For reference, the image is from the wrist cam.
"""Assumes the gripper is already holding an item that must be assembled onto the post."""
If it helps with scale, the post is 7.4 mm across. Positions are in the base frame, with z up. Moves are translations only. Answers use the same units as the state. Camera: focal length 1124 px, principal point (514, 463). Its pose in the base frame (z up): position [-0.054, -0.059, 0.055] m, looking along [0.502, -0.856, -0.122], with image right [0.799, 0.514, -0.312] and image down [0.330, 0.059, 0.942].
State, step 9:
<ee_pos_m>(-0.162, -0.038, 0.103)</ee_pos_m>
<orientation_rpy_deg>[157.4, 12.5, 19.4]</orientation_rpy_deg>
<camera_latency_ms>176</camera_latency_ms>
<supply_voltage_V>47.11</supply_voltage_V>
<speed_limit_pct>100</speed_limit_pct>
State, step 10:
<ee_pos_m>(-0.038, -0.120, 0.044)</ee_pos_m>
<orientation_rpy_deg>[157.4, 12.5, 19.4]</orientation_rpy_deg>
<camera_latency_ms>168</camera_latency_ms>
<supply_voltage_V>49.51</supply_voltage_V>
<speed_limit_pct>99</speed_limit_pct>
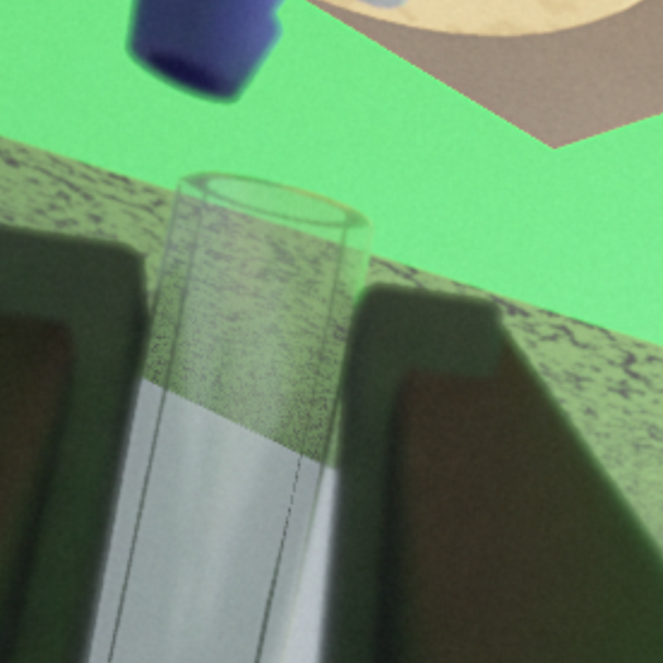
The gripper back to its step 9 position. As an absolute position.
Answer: (-0.162, -0.038, 0.103)
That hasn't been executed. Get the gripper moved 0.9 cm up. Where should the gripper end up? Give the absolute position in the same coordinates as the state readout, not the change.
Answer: (-0.038, -0.120, 0.053)
